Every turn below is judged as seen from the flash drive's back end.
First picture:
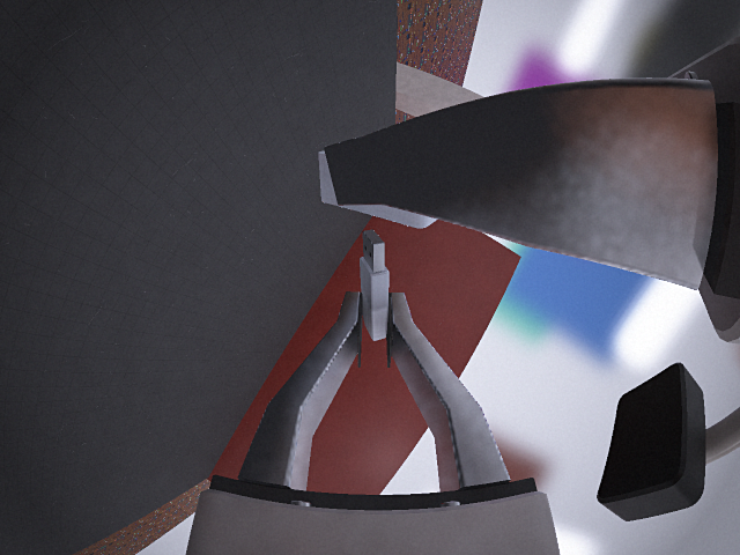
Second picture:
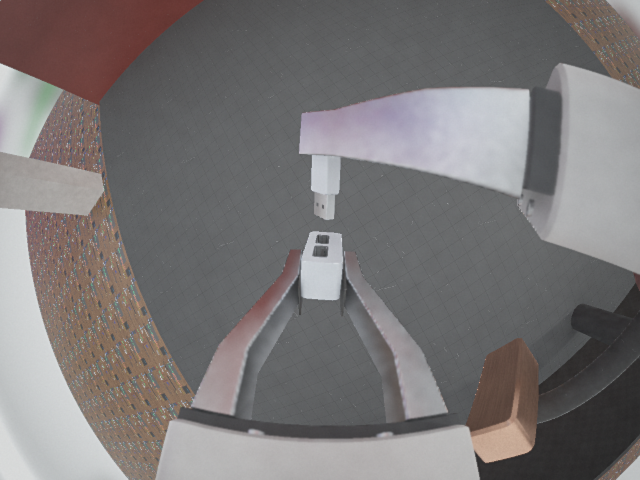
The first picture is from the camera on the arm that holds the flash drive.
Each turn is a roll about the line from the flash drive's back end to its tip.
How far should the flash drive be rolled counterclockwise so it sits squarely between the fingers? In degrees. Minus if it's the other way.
21

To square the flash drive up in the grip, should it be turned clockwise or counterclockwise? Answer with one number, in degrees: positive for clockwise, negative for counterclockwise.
-21
